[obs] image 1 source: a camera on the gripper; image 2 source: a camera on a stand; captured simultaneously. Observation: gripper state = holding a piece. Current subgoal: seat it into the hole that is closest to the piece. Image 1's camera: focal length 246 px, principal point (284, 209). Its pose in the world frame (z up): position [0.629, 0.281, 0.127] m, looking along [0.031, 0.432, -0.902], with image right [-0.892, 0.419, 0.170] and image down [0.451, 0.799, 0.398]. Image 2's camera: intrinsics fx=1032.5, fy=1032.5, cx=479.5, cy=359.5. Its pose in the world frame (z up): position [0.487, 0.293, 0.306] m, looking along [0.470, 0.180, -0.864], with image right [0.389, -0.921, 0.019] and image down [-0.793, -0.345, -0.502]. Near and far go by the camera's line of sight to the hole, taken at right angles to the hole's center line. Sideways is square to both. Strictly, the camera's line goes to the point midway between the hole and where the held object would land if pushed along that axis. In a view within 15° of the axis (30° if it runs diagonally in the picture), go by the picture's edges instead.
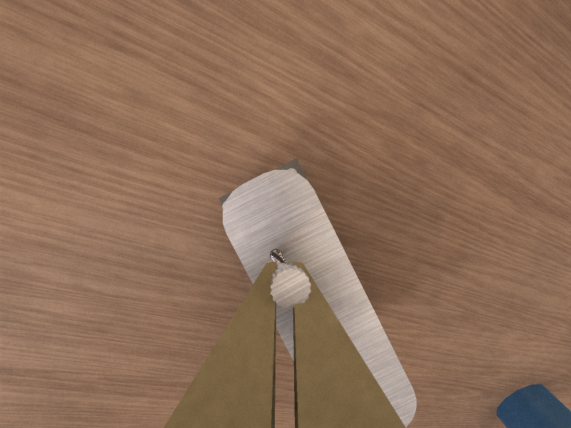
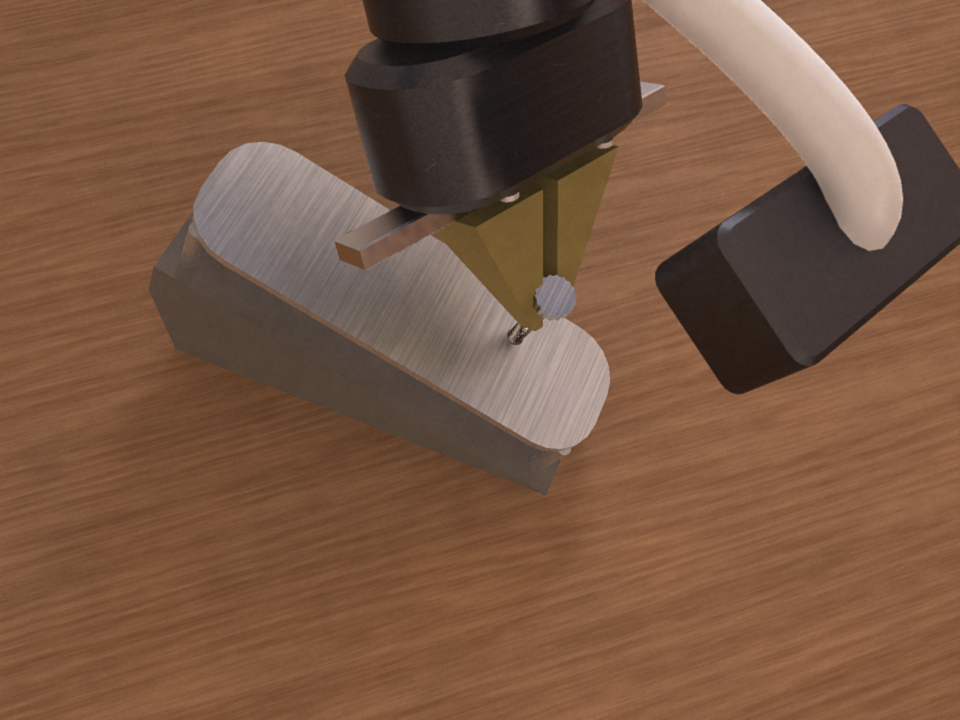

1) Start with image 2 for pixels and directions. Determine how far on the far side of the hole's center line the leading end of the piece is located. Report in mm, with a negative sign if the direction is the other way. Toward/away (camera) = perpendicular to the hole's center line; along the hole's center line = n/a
0
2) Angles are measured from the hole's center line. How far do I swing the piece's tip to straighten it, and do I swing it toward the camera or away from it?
8°, toward the camera
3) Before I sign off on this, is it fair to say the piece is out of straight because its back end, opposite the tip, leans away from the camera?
No
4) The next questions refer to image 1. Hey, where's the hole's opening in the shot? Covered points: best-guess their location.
(276, 254)
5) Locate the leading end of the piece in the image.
(276, 255)
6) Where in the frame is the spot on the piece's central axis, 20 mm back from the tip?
(282, 269)
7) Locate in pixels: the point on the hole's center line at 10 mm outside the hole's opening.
(275, 260)
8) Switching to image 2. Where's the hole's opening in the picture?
(515, 336)
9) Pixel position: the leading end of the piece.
(515, 335)
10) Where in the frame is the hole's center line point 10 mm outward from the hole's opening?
(528, 324)
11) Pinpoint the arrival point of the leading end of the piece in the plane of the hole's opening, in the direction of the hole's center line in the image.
(514, 336)
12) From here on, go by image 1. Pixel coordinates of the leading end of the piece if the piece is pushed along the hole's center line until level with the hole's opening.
(276, 255)
